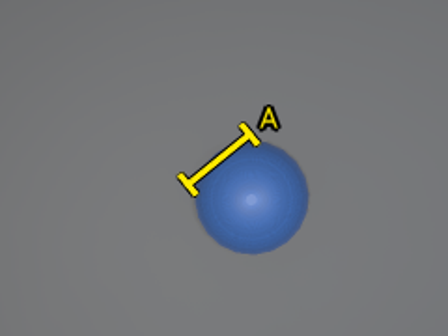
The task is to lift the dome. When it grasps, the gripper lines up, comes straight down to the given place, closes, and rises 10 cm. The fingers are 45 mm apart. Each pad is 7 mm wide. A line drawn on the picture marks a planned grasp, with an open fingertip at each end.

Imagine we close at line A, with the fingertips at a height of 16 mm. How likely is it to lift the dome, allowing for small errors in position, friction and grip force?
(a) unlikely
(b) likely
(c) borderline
a
